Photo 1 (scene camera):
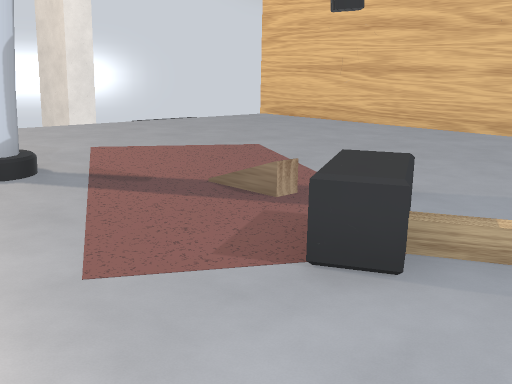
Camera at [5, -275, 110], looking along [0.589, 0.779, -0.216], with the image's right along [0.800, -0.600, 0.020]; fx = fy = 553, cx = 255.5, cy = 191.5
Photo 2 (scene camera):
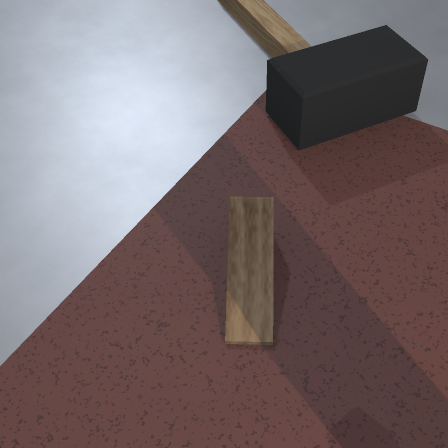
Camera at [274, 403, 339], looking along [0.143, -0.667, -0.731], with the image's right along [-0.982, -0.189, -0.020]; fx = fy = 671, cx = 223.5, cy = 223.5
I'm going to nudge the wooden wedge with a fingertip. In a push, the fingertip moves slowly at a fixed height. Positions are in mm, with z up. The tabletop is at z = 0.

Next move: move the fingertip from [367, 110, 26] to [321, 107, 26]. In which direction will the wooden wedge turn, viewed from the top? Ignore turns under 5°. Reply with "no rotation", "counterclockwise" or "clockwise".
clockwise
